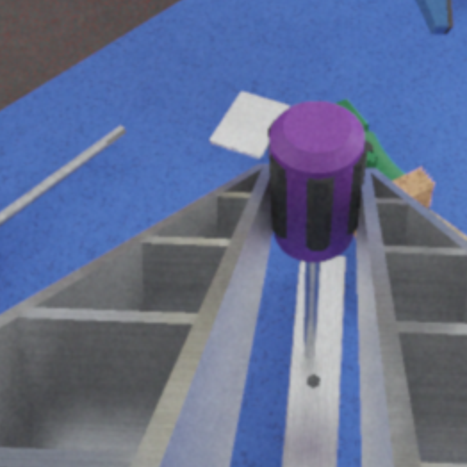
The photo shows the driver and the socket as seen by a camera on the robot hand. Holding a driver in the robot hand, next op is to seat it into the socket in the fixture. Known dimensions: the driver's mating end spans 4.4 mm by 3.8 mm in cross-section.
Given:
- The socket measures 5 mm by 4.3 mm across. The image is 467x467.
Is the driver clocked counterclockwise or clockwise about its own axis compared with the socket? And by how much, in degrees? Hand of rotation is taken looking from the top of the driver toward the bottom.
Can't tell exactly from this view: probably between 12.0° clockwise and 19.0° counterclockwise. I'd look again from closer, or from another side.
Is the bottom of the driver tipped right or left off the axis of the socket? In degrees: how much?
left, 0.6°
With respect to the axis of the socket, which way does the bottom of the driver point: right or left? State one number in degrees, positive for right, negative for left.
-0.6
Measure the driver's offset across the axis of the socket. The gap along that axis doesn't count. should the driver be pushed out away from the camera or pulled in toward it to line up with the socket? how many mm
pulled in toward the camera, 8.7 mm
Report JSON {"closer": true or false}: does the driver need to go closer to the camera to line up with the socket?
{"closer": true}
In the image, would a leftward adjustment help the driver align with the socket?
No
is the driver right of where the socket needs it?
no
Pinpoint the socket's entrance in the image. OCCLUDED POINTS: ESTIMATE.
(313, 381)
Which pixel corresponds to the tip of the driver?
(309, 353)
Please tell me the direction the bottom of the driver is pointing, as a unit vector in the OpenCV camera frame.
[-0.05, 0.68, 0.74]
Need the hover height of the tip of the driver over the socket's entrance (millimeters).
1.4 mm
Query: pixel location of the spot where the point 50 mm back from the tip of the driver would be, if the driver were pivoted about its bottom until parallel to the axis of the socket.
(310, 274)
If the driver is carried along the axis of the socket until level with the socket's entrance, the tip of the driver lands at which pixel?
(309, 355)
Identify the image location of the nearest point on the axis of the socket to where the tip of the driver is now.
(313, 379)
